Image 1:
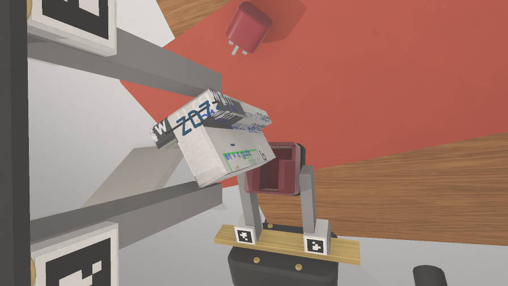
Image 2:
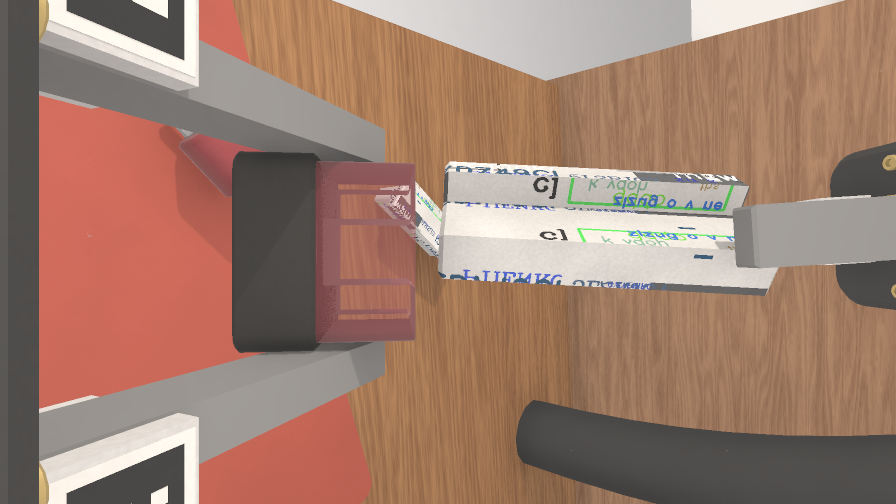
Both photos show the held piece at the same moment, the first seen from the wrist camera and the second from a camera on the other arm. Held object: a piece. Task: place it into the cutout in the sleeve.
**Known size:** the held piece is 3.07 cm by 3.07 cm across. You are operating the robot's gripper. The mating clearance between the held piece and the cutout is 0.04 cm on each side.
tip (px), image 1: [257, 142]
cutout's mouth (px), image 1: [269, 167]
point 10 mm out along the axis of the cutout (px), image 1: [265, 167]
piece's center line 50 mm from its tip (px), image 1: [230, 143]
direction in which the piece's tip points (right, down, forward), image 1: [0.29, -0.01, 0.96]
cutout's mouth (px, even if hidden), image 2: [411, 252]
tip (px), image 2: [441, 230]
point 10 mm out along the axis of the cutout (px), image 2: [452, 252]
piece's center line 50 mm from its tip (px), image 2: [618, 239]
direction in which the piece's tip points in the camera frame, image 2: [-1.00, -0.05, 0.02]
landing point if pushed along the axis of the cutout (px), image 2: [409, 230]
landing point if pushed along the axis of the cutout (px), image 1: [262, 143]

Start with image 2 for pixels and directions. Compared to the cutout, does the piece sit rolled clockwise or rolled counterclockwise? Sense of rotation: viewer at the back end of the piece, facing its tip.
counterclockwise

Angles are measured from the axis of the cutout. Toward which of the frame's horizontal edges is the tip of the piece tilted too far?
Toward the top edge

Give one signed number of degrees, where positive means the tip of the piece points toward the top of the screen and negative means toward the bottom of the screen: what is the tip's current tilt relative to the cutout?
3

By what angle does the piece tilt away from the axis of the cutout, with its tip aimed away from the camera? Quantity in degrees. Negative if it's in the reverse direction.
8

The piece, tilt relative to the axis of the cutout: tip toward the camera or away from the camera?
away

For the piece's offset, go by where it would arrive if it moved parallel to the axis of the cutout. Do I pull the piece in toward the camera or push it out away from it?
Pull it in toward the camera, 17.2 mm.

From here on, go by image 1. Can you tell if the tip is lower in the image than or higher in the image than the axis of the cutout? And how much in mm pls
higher, 15.2 mm

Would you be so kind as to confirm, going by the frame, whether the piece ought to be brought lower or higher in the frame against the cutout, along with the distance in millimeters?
Lower, 15.2 mm
